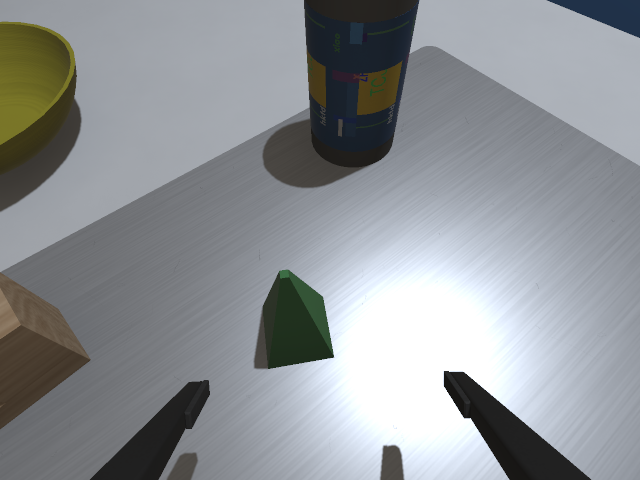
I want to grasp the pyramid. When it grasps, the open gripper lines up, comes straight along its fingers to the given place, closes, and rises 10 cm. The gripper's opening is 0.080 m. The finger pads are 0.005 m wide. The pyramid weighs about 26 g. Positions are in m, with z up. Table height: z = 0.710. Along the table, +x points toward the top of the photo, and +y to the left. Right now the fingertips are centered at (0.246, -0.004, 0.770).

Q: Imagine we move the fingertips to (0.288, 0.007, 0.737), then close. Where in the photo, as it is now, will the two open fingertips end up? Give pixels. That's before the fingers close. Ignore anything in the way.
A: (220, 309) and (387, 302)

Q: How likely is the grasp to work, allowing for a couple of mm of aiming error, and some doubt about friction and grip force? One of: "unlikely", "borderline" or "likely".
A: likely

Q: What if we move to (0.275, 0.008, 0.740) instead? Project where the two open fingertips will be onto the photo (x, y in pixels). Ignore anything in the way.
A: (212, 333) and (389, 326)

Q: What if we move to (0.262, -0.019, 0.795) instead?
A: (245, 316) and (504, 306)
